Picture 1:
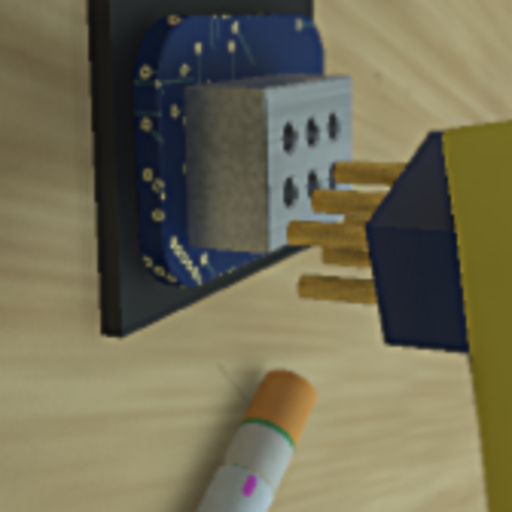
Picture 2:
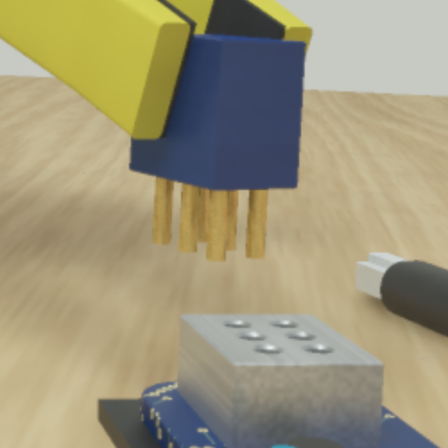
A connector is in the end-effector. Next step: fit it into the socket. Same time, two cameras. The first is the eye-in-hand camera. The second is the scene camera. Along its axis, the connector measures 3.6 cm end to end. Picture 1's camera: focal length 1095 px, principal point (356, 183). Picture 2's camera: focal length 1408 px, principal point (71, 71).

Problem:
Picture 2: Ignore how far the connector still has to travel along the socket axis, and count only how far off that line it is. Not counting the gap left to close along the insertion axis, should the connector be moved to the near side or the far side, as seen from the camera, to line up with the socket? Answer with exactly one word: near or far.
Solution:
near

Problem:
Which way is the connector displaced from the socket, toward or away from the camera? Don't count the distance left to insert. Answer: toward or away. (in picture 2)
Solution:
away

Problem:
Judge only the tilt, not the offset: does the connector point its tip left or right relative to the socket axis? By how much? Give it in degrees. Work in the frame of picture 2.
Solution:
Left, 1°

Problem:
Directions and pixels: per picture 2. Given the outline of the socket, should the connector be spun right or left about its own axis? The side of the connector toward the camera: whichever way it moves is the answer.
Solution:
Left
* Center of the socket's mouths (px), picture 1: (313, 157)
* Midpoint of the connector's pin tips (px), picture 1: (321, 227)
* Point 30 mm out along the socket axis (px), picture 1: (506, 168)
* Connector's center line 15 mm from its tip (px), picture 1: (428, 234)
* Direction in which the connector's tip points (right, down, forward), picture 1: [-0.92, -0.05, 0.38]
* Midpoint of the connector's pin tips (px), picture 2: (207, 250)
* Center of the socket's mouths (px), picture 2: (276, 336)
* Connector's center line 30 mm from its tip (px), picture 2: (216, 73)
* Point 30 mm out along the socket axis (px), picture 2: (285, 146)
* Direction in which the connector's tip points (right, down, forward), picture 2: [-0.05, 1.00, 0.05]
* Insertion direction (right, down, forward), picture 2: [-0.04, 1.00, 0.05]
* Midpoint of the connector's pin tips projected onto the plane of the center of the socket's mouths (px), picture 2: (204, 308)
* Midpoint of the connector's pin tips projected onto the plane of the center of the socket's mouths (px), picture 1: (254, 222)
